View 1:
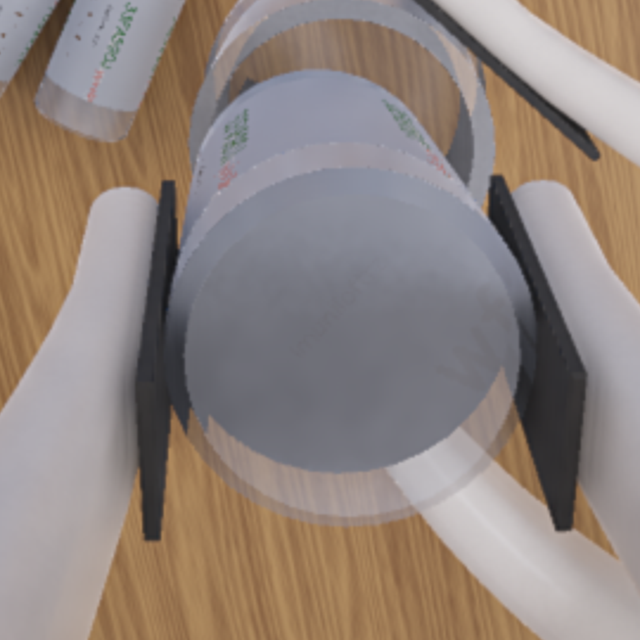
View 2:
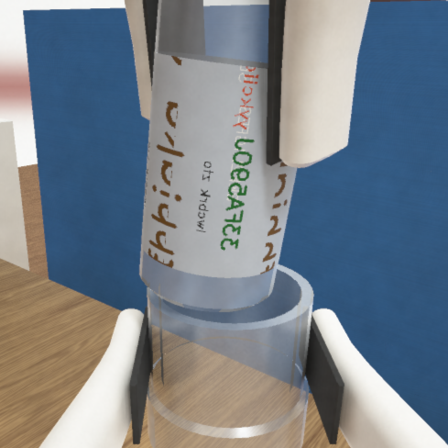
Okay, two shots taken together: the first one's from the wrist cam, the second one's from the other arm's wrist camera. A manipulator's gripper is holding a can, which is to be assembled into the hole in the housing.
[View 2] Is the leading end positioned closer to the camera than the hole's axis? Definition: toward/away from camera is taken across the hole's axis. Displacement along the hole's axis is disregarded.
yes
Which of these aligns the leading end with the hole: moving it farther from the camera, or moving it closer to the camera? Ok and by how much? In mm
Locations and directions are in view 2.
1 mm farther
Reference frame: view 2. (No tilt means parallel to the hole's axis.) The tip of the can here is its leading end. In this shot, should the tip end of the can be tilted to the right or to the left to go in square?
It should be tilted to the right.
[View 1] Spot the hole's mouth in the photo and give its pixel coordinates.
(340, 149)
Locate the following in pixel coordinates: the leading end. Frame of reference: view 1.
(315, 188)
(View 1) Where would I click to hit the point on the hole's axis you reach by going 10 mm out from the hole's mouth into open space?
(339, 169)
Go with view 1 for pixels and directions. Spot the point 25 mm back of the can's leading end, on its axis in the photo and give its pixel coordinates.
(326, 236)
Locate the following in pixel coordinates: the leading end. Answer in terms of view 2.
(205, 282)
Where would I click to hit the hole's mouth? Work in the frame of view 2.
(229, 287)
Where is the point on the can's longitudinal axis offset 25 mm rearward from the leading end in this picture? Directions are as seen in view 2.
(218, 187)
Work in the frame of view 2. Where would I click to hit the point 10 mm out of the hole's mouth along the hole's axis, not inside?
(230, 251)
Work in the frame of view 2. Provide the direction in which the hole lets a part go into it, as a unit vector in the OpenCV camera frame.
[0.00, 0.91, 0.42]
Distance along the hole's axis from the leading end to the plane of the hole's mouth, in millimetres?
2 mm
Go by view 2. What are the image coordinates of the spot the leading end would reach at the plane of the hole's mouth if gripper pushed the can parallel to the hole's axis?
(205, 289)
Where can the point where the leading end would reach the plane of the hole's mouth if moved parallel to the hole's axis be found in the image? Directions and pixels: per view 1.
(315, 184)
